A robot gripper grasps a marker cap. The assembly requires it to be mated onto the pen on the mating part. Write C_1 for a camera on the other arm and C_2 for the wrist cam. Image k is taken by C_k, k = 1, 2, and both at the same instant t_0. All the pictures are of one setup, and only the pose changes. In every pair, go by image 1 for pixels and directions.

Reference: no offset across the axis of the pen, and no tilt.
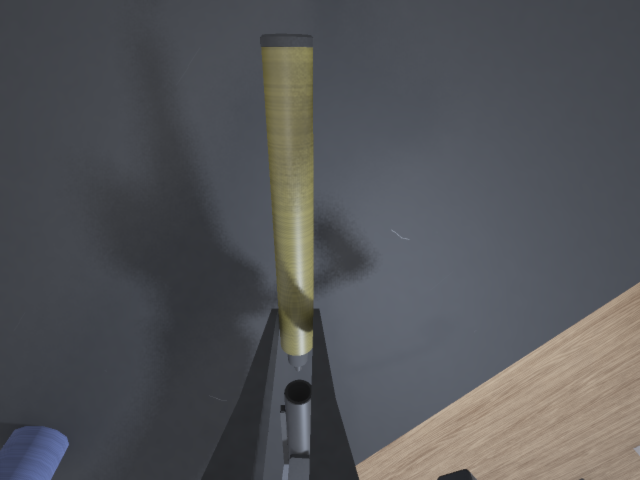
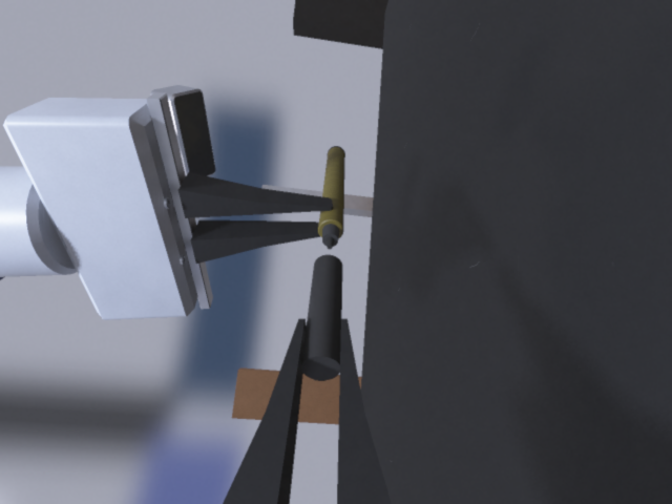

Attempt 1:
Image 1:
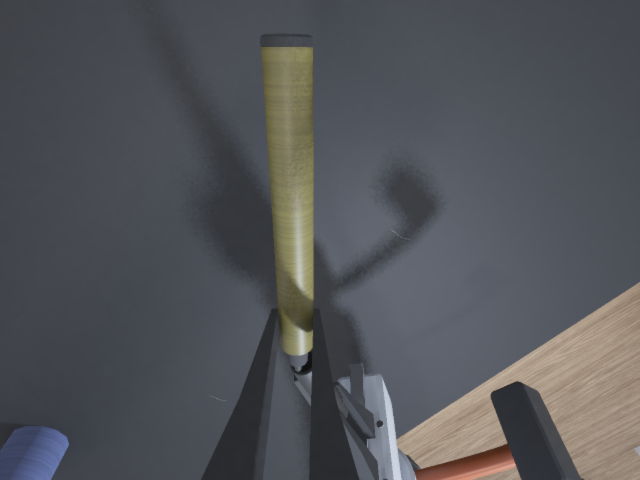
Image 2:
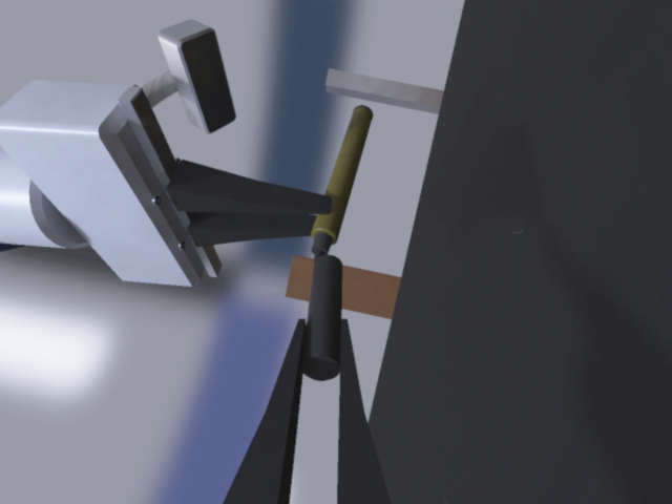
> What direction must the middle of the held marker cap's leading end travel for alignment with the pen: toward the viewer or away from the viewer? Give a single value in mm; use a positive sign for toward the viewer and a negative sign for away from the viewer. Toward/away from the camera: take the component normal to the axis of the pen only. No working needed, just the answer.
6.1
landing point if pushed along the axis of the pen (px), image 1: [303, 357]
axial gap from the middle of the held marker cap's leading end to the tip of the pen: 2.4 mm

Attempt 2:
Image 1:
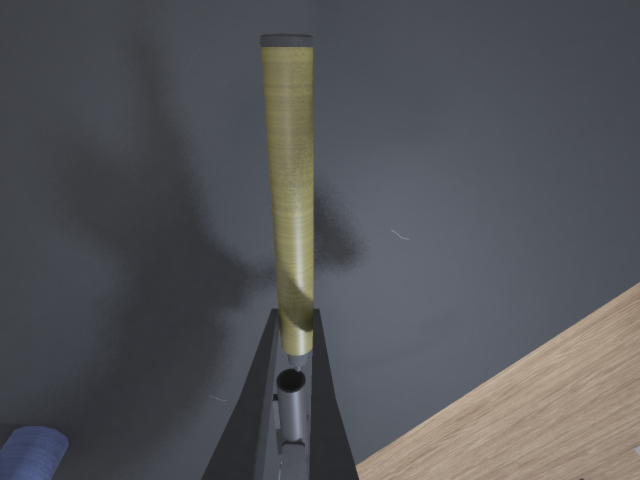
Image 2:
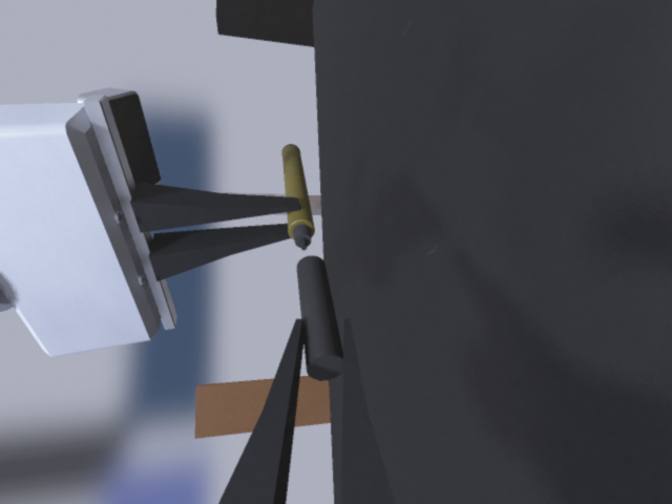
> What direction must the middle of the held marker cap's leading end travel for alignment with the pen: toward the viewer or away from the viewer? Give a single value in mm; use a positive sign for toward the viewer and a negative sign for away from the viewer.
2.6
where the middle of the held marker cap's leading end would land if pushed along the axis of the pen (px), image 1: [290, 364]
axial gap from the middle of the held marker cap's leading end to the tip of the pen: 9.8 mm
